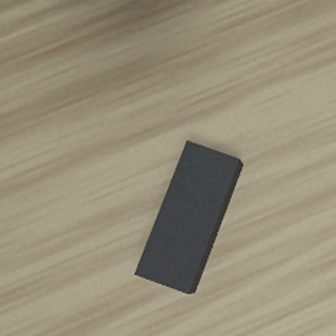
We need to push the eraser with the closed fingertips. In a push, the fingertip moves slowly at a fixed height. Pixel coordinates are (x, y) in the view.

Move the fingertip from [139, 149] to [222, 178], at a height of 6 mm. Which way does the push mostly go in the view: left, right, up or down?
right

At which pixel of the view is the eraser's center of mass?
[191, 217]

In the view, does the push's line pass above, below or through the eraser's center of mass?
Above it

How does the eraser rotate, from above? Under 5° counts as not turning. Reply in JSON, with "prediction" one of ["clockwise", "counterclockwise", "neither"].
{"prediction": "clockwise"}
